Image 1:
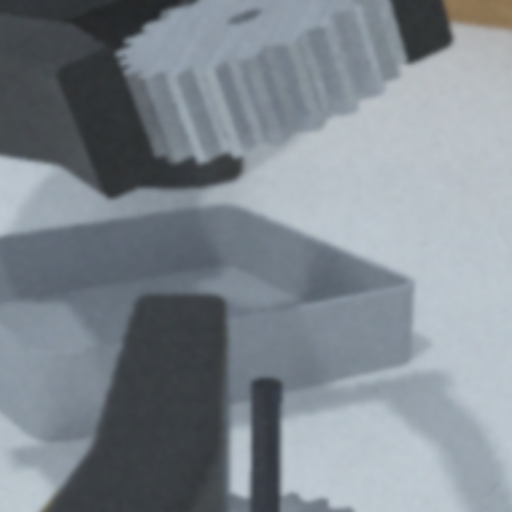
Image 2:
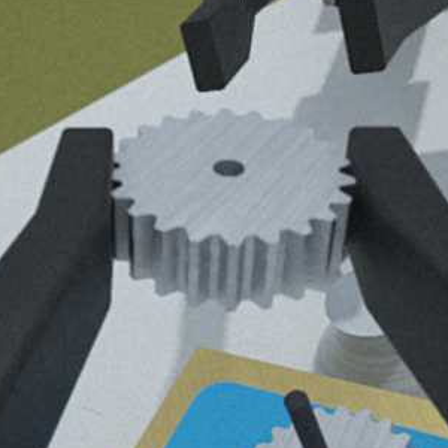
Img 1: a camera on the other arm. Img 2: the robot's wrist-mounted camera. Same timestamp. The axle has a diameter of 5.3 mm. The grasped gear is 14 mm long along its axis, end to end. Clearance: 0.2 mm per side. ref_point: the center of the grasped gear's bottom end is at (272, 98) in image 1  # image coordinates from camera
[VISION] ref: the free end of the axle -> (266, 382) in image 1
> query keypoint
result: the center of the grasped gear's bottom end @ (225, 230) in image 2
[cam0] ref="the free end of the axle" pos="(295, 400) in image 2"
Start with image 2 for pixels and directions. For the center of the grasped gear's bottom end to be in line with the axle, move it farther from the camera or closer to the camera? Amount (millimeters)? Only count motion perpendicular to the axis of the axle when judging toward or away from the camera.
0.7 mm closer
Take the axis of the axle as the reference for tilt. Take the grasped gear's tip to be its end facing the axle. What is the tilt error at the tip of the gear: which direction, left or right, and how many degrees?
Left, 20°
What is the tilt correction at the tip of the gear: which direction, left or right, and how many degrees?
Right, 20°
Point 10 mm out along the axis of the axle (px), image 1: (267, 325)
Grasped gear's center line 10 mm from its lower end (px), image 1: (252, 38)
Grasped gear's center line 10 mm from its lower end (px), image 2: (227, 185)
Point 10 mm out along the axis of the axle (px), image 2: (282, 368)
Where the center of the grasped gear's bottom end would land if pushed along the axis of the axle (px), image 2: (294, 397)
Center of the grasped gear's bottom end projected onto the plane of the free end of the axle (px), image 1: (269, 384)
